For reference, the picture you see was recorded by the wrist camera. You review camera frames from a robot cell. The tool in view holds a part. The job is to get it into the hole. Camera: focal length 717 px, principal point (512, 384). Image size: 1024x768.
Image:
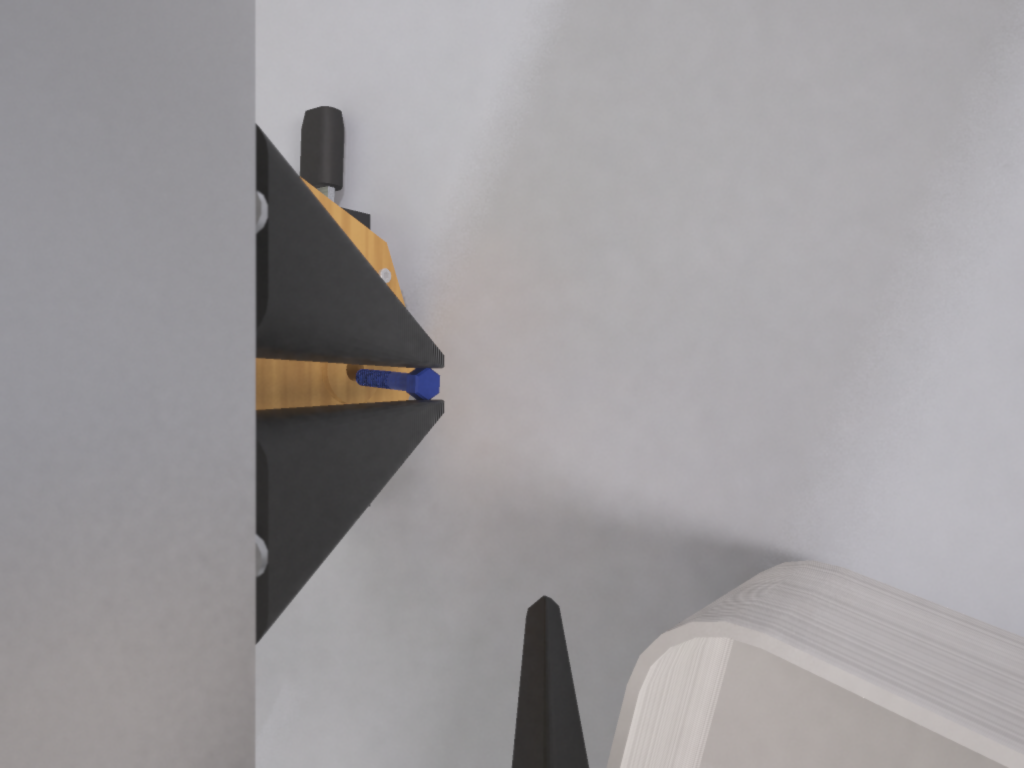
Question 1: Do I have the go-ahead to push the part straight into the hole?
Not yet. Tilt the part's rear end 3.6° up in the image and 8.1° away from the camera, pivoting on its leading end. Shift the part 2.1 mm up in the image. Then slide it straight in.
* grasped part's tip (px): (362, 377)
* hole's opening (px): (355, 369)
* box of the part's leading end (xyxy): [355, 368, 370, 385]
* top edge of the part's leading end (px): (362, 368)
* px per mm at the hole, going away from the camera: 2.7
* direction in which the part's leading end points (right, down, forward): [-0.70, -0.07, 0.71]
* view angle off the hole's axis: 40.1°
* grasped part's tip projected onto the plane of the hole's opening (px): (355, 377)
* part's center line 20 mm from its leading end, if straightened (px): (412, 376)
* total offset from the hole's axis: 2.1 mm
